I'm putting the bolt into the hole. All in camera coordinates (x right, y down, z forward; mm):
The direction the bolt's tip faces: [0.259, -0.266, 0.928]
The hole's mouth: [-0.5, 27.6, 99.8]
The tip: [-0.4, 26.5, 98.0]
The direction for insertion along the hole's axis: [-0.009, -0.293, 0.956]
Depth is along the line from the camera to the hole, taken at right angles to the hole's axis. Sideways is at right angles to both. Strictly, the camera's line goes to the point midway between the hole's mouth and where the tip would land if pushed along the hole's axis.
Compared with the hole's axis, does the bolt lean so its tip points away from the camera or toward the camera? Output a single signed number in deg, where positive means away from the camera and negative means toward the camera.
1.1

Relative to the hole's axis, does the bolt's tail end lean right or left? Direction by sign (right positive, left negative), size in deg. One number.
-15.5

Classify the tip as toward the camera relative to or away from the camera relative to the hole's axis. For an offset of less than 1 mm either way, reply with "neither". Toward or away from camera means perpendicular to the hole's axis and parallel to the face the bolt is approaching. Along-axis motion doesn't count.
toward
